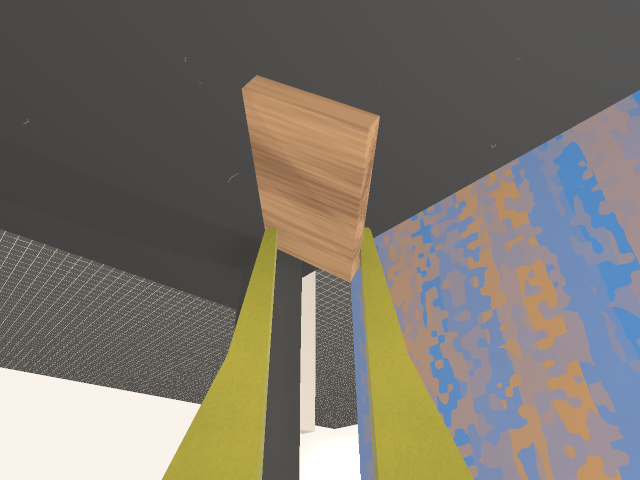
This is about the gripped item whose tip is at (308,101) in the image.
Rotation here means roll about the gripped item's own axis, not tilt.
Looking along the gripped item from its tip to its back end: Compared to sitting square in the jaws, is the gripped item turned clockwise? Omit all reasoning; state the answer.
yes
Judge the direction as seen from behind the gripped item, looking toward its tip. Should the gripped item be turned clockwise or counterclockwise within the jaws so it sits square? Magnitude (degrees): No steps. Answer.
clockwise, 28.8°
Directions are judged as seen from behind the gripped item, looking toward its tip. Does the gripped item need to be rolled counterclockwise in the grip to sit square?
no
